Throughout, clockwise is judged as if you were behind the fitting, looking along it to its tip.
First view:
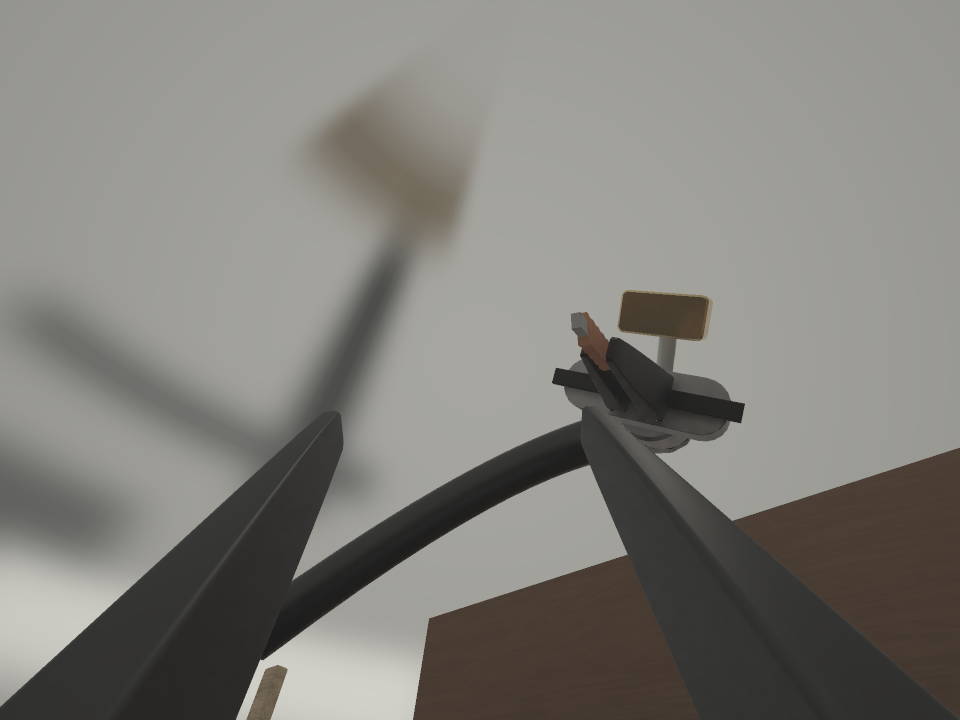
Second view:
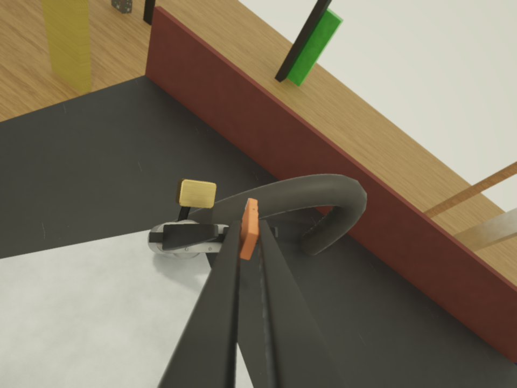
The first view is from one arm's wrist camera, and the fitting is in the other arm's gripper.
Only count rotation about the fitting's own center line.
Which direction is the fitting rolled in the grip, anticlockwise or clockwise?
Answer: clockwise
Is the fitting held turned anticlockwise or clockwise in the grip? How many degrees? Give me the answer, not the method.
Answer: clockwise, 19°
